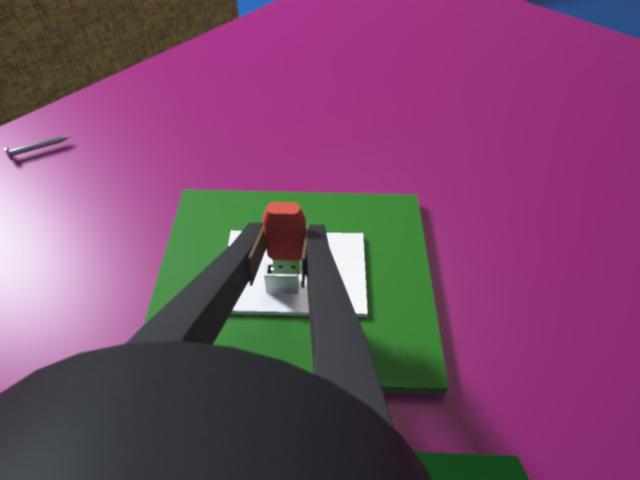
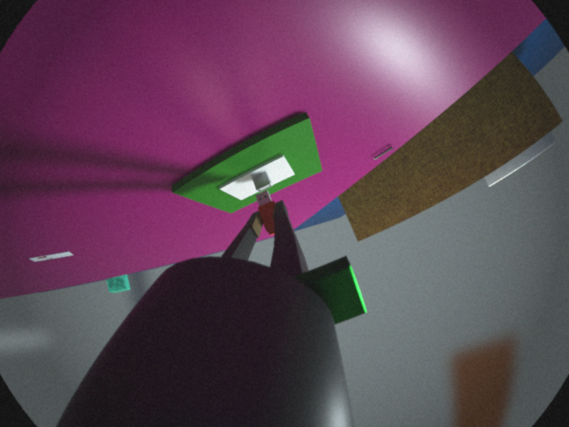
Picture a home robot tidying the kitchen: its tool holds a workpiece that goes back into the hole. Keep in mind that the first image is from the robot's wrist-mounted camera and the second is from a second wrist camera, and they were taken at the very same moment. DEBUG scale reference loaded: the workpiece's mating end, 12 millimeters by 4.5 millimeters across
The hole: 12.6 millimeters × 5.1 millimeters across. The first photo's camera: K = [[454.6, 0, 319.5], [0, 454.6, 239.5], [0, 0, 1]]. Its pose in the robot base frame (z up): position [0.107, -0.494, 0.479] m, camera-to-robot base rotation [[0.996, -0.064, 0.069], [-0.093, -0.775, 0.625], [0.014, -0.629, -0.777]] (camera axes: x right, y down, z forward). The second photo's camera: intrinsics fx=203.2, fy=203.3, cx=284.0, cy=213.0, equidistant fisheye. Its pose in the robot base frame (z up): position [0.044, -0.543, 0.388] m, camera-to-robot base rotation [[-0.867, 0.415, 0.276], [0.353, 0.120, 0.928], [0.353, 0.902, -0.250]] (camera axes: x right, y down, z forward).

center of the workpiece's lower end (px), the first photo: (287, 270)
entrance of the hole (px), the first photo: (281, 269)
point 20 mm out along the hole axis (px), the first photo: (278, 241)
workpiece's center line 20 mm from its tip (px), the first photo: (285, 241)
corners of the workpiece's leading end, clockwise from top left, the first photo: (274, 265), (301, 266), (301, 274), (273, 274)
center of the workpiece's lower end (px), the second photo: (261, 193)
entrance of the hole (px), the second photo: (264, 187)
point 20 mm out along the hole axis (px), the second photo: (271, 206)
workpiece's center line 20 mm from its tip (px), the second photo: (268, 212)
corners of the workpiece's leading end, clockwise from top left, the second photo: (255, 195), (266, 189), (268, 191), (256, 196)
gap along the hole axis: 5.1 mm
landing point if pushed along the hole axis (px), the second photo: (260, 188)
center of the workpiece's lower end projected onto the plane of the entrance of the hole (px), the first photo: (288, 276)
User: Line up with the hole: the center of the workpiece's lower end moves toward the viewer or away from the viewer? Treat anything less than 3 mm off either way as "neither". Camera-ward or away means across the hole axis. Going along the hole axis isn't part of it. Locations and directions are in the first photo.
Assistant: away
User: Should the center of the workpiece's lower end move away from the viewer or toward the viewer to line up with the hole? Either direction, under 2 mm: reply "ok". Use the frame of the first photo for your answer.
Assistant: away
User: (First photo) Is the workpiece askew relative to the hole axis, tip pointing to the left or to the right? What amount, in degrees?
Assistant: 0°
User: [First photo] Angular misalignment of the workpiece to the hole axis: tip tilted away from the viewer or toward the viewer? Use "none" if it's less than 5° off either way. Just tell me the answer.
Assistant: none
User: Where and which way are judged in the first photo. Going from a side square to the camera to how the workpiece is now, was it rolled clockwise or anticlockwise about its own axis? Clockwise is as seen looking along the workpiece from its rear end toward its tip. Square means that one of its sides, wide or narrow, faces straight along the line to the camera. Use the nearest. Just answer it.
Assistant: clockwise
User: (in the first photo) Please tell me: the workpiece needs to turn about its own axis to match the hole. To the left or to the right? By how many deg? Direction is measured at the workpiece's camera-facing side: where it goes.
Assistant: 1° right
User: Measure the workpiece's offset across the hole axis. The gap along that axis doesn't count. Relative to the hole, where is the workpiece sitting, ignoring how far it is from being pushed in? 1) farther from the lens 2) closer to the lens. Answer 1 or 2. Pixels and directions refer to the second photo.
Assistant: 2
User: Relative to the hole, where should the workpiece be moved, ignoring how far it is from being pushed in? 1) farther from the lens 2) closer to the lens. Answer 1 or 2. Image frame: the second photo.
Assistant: 1
